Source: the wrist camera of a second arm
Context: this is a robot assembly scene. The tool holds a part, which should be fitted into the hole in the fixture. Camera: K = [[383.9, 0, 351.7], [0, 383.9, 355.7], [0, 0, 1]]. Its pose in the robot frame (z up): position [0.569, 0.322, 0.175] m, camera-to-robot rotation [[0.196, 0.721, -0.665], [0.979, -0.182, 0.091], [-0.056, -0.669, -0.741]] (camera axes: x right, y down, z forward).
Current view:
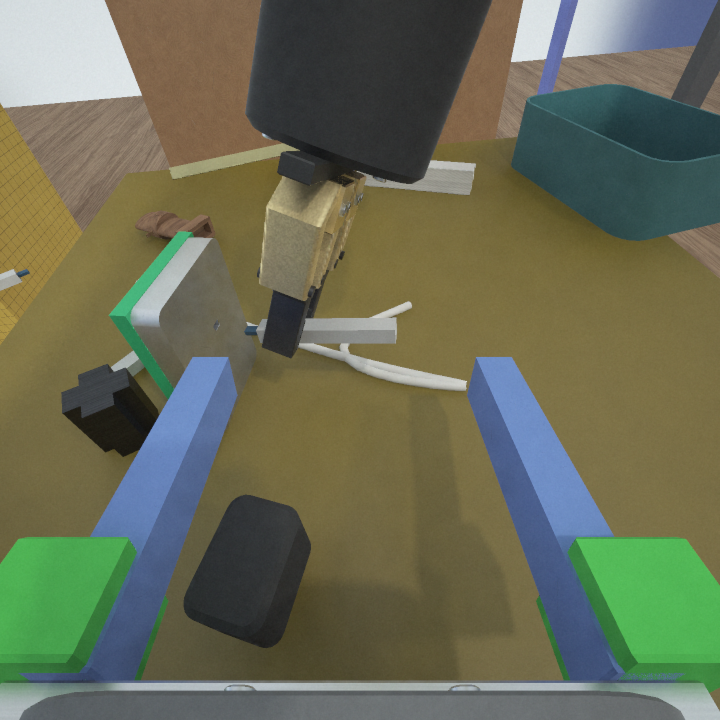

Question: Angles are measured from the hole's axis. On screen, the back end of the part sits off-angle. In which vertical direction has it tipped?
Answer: Up

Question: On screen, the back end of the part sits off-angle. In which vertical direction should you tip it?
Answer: Down

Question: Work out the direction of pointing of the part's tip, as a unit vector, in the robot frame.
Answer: [-0.33, -0.94, -0.08]

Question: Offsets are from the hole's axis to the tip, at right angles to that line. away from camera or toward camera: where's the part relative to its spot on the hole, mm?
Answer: away from camera, 3.0 mm

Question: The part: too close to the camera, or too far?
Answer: Too far

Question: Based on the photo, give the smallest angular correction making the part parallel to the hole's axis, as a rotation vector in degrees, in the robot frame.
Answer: [-4, 2, 0]

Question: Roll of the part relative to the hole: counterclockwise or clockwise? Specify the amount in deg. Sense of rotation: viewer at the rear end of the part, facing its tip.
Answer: Can't tell exactly from this view: probably between 45° clockwise and 3° counterclockwise. A closer look or another angle would help.

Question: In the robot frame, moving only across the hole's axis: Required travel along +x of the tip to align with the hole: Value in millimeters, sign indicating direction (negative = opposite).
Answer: 0.8

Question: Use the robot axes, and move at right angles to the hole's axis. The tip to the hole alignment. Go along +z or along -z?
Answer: +z

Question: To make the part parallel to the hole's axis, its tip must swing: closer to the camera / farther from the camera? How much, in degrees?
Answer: closer, 3°

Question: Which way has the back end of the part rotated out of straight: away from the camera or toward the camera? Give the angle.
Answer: Toward the camera, 3°

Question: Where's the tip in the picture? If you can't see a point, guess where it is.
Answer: [246, 330]

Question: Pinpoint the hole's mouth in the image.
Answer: [216, 325]

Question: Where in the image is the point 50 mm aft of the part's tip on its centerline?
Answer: [346, 330]

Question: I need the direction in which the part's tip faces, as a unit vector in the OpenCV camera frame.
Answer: [-0.98, -0.01, 0.19]

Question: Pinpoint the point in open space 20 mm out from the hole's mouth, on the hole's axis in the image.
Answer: [255, 327]

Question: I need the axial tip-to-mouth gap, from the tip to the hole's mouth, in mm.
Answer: 14.0 mm

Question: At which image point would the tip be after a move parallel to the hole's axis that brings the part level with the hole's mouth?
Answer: [219, 329]

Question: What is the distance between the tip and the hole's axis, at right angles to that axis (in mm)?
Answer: 3.5 mm
